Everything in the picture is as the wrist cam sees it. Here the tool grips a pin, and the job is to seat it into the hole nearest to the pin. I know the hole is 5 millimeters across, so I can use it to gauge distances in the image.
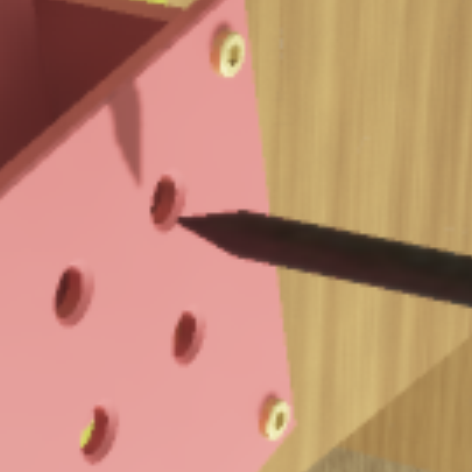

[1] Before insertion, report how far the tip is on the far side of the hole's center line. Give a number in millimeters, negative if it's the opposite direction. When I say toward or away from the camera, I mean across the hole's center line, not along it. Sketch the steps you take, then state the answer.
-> Tip at (178,220), hole at (168,201)
Gap along the axis ≈ 3.9 mm
Pushed straight in, it lands at (144,212)
Its miss has a component of 21.3 px toward the camera
Scale that way ≈ 5.18 px/mm
Offset = 21.3 / 5.18 = 4.1 mm
Answer: -4.1

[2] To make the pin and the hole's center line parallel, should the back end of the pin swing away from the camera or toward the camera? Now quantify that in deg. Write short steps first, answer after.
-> Tip at (178,220)
30 mm back along its center line: (456,278)
If it were straight, that would be at (459,286)
The difference has a component of 4.4 px toward the camera
At about 4.1 px/mm, that's 4.4 / 4.1 = 1.1 mm
Its back end leans asin(1.1 / 30) = 2° that way, so its tip points away from the camera
Answer: 2° away

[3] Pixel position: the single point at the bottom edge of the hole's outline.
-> (163,225)

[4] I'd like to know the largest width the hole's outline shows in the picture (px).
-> 50

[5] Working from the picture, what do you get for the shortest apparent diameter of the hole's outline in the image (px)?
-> 25

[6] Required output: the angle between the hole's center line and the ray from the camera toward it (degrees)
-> 60

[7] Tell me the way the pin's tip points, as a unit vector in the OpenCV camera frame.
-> [-0.92, -0.18, 0.36]

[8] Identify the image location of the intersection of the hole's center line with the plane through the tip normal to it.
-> (203,208)

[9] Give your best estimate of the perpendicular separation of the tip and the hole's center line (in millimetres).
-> 4.4
